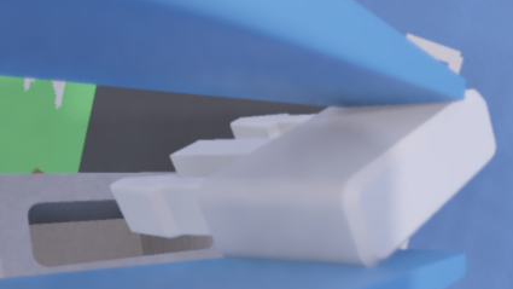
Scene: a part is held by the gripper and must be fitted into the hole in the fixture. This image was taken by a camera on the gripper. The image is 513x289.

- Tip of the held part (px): (191, 170)
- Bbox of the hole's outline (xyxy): [28, 196, 213, 265]
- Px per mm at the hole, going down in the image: 7.6
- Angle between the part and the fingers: 90.0 degrees
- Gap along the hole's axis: 12.4 mm
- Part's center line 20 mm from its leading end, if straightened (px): (306, 130)
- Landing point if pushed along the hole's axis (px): (131, 191)
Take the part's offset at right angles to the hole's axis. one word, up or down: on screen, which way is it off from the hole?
up
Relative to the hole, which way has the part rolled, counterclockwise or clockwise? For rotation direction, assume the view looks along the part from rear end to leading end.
Counterclockwise
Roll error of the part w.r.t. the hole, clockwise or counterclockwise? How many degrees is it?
25.7 degrees counterclockwise
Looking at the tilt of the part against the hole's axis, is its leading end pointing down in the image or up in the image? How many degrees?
12.7 degrees up
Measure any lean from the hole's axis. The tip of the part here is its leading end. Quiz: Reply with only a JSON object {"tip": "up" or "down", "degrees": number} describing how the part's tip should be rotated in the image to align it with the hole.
{"tip": "down", "degrees": 12.7}
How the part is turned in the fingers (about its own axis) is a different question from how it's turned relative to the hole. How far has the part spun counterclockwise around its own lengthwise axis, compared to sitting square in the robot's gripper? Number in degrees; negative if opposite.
26.2
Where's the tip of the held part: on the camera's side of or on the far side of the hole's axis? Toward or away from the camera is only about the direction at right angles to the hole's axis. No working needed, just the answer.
Far side
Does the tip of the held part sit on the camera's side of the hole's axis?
No
